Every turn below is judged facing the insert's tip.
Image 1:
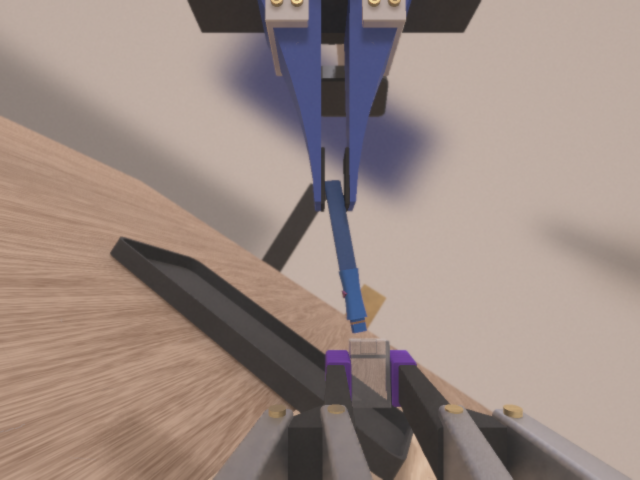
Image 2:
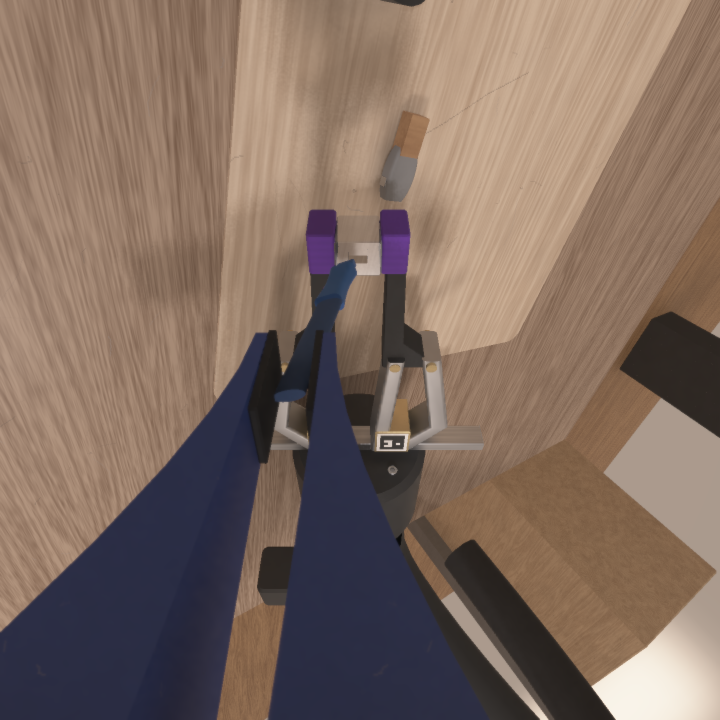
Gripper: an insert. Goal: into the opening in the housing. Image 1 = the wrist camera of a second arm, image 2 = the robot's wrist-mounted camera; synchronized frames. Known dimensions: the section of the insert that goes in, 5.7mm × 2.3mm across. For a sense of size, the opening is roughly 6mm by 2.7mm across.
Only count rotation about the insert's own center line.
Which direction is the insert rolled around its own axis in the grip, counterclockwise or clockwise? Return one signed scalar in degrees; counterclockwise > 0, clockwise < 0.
-22
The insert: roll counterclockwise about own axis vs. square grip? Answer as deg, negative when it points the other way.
-22
